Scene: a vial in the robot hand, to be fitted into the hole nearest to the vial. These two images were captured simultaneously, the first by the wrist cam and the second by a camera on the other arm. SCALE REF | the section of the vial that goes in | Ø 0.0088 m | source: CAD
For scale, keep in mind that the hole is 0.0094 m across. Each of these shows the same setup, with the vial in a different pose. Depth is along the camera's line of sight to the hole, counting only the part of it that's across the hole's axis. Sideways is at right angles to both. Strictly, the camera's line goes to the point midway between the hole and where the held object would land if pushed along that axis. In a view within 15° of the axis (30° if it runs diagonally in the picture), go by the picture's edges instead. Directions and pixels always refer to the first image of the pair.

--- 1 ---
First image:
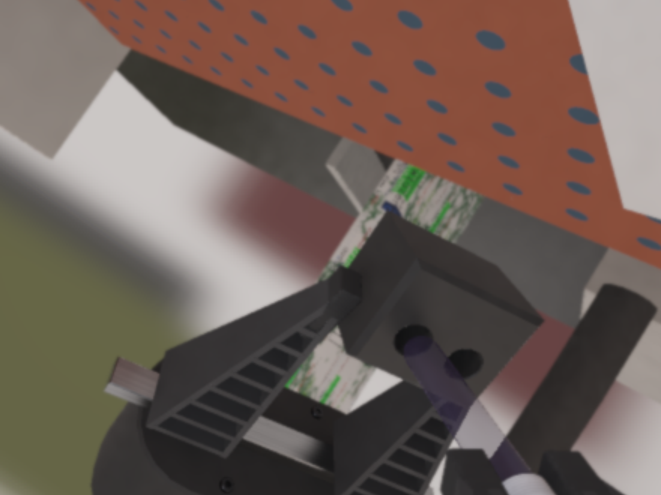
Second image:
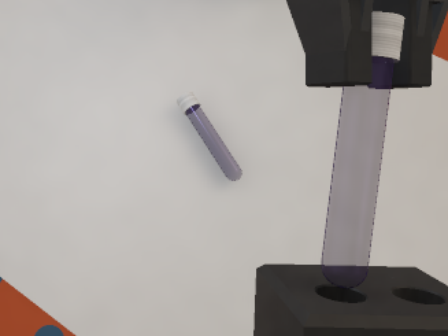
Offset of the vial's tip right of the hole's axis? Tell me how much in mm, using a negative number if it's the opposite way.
0.2

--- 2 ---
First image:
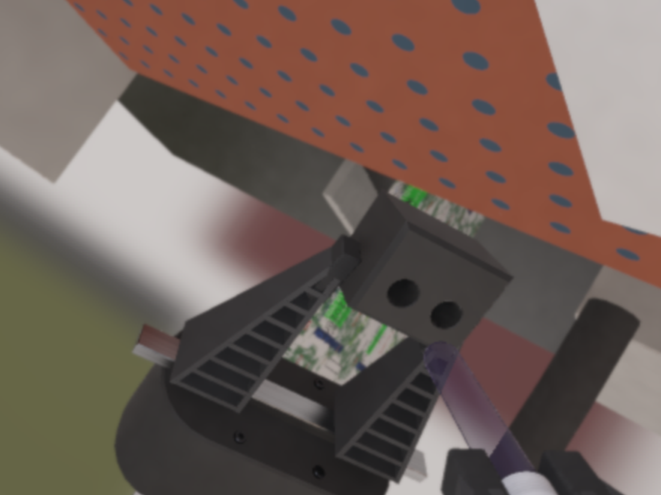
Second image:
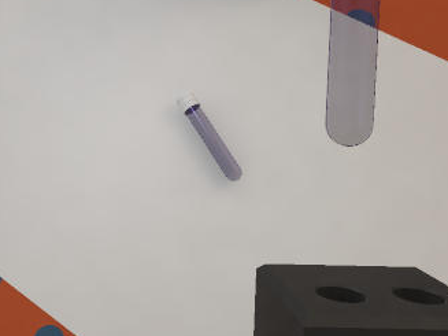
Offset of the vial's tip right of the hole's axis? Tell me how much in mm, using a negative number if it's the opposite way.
0.0
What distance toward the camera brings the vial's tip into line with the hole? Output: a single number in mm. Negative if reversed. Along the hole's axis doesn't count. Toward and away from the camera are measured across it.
0.0

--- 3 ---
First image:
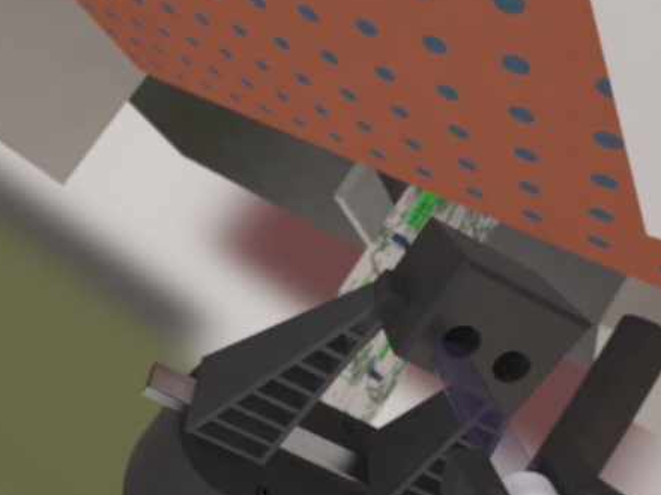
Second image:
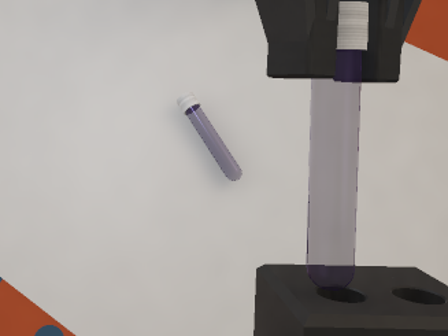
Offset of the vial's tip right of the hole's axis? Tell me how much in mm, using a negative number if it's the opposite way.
-4.6
